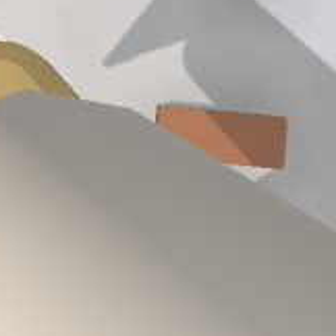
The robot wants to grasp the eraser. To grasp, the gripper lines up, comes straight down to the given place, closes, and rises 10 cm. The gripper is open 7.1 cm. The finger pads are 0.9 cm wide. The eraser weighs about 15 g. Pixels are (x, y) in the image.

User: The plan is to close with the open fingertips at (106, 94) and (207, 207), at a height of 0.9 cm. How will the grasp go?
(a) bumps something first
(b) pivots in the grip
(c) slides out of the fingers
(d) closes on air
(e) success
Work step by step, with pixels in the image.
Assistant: Way in: clear.
The fingers overlap it by 0.4 cm from their tips.
They meet a corner or a slope.
That's too steep for friction to hold.
Answer: c
